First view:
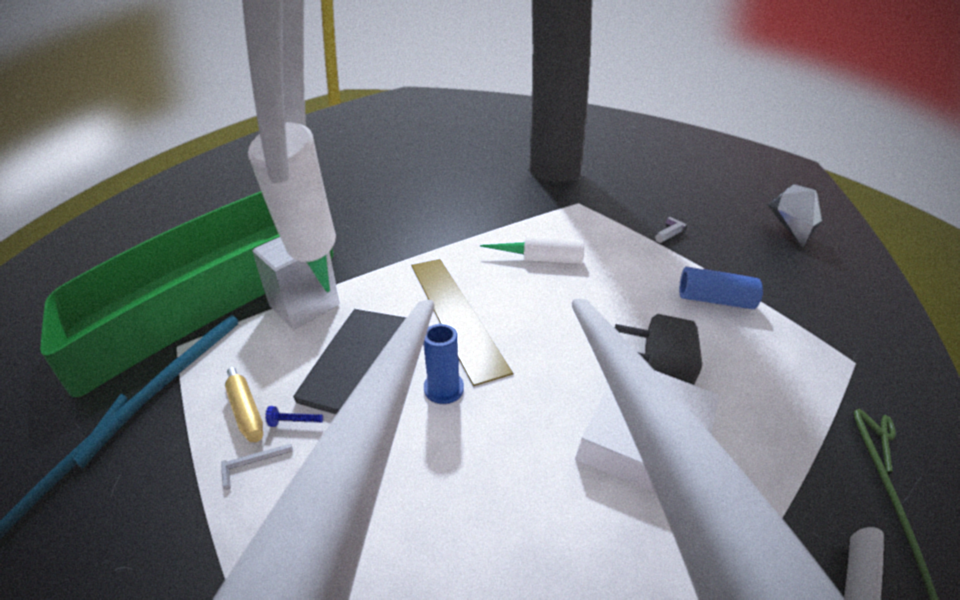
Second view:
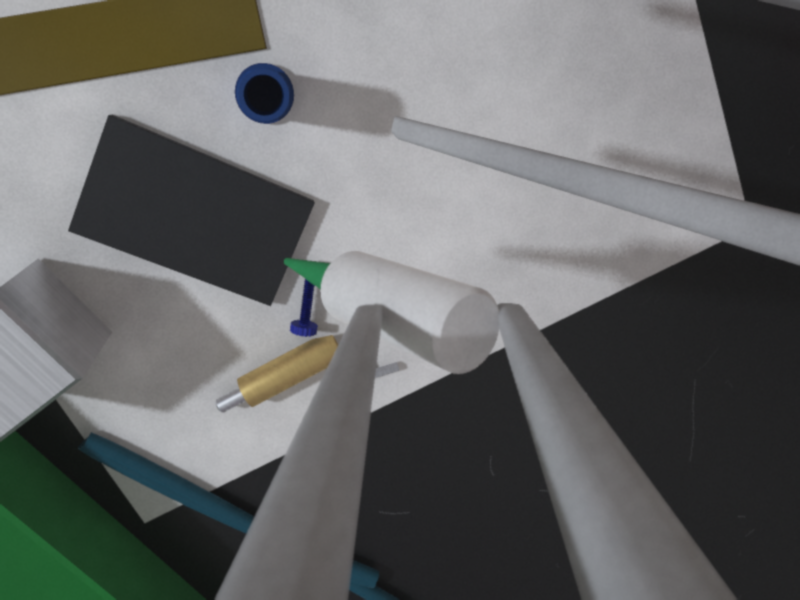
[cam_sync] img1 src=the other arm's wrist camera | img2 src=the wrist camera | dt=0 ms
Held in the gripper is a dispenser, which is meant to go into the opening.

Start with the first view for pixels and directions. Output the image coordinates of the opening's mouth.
[440, 334]
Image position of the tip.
[327, 290]
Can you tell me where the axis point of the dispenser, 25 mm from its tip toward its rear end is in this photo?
[313, 250]
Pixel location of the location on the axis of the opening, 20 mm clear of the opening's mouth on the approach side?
[437, 294]
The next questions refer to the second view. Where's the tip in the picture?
[286, 261]
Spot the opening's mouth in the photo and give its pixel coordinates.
[263, 95]
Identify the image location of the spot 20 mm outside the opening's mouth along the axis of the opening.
[263, 96]
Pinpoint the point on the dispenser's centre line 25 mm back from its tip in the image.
[338, 281]
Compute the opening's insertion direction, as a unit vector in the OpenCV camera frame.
[-0.18, -0.30, 0.94]
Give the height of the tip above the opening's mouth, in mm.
30.1 mm
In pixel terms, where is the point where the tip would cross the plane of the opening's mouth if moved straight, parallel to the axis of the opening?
[284, 236]
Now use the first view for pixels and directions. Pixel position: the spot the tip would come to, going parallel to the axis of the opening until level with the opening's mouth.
[343, 352]
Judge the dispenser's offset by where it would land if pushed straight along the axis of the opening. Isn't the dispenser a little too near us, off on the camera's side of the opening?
Yes
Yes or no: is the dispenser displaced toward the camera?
Yes
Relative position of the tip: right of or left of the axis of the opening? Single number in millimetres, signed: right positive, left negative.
-40.0
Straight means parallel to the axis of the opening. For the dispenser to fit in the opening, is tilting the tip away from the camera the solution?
No
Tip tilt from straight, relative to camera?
26° away from the camera.
